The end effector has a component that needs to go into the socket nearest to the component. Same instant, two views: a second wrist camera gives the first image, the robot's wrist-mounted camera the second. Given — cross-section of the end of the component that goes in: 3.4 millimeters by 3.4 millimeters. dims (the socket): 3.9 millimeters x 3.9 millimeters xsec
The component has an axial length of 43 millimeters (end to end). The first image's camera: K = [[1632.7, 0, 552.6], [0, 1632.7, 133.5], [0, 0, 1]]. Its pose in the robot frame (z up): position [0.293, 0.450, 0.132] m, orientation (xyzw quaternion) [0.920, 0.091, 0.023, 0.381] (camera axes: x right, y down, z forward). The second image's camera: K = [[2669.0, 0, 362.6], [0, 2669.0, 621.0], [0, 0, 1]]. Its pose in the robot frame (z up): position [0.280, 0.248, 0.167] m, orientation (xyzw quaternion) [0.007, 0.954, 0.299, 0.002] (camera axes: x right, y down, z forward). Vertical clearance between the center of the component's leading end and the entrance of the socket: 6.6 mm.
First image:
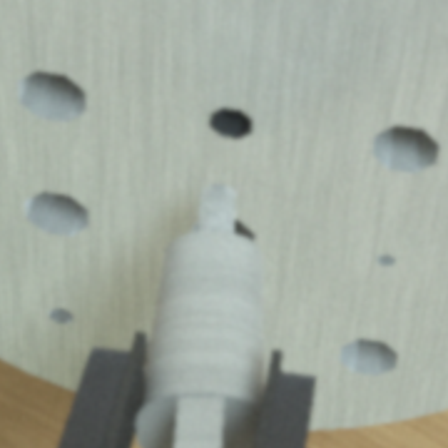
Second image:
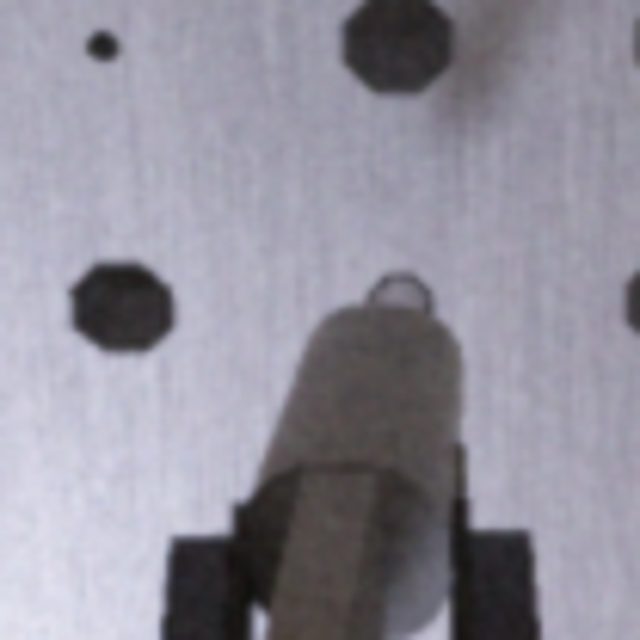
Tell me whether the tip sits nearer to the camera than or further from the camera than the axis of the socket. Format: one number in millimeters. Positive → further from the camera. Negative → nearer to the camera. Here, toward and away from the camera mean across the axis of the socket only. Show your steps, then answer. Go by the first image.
The first image: tip at (218, 194), socket at (231, 123)
The second image: tip at (400, 304), socket at (399, 305)
Let g be the gap along the axis, d the offset away from the first image's camera, and s the offset to the right in the first image
s ≈ 0.4 mm
In the first image it looks 7.2 mm out along the axis: 0.72 g + 0.69 d = 7.2
In the second image it looks -0.1 mm out along the axis: 0.47 g - 0.88 d - 0.11 s = -0.1
Solving: g = 6.6 mm, d = 3.6 mm
So: +3.6

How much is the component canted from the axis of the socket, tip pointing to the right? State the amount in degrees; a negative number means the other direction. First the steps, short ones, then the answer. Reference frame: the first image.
Tip at (218, 194)
20 mm back along its center line: (206, 357)
If it were straight, that would be at (180, 355)
The difference has a component of 25.5 px to the right
At about 11.15 px/mm, that's 25.5 / 11.15 = 2.3 mm
Its back end leans asin(2.3 / 20) = 7° that way, so its tip points to the left
So: -7

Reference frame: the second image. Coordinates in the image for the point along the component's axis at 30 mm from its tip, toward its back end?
(341, 576)

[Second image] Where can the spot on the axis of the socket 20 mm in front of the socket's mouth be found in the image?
(403, 468)

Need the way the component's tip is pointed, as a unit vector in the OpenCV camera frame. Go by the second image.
[0.11, -0.57, 0.81]

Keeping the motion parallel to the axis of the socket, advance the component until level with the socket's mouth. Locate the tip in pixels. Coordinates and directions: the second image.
(399, 254)

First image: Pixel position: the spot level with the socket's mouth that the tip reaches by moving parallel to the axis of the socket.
(229, 148)

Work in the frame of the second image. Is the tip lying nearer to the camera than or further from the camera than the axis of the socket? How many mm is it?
Nearer, 3.6 mm
